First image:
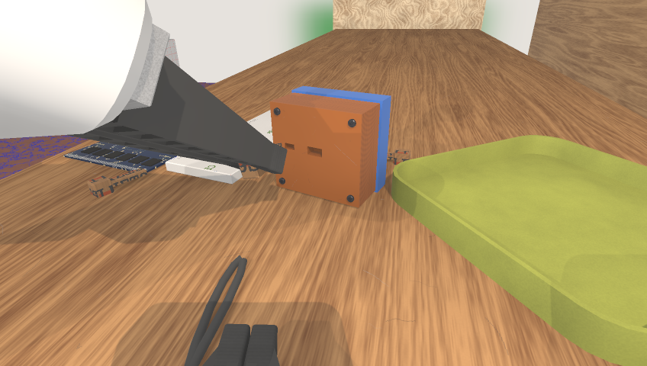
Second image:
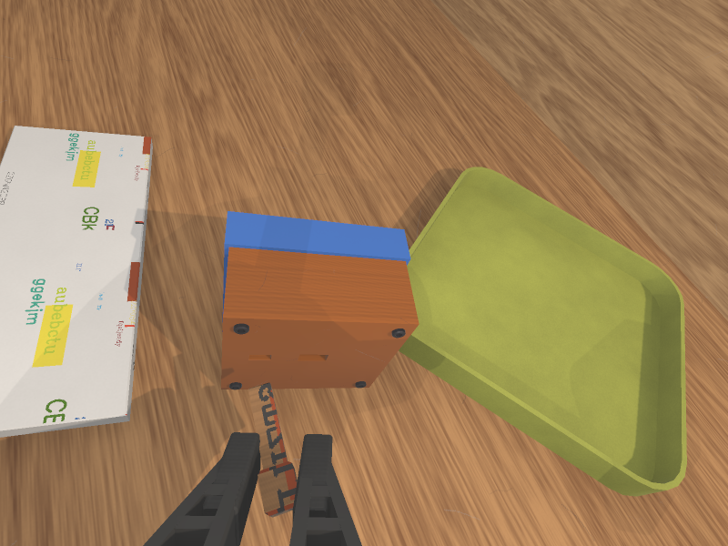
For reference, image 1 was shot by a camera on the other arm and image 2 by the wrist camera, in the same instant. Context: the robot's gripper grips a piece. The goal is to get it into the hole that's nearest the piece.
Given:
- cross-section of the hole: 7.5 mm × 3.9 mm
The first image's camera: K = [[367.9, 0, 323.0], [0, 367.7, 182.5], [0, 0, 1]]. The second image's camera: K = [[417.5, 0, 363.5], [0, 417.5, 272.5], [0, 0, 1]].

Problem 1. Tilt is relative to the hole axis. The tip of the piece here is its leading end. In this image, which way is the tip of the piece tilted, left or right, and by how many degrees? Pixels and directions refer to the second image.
Left, 12 degrees
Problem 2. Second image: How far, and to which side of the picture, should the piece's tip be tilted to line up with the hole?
12° to the right
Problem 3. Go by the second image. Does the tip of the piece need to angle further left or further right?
Further right
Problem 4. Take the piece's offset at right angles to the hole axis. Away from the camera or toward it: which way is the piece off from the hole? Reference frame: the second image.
toward
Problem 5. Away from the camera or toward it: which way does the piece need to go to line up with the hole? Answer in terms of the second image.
away
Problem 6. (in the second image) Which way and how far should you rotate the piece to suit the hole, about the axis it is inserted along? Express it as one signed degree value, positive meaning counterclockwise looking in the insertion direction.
-13°
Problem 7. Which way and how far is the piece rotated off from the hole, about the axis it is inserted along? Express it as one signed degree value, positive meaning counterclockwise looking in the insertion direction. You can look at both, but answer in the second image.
+13°
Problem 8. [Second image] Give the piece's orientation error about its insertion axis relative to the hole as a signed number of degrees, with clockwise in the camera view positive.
-13°
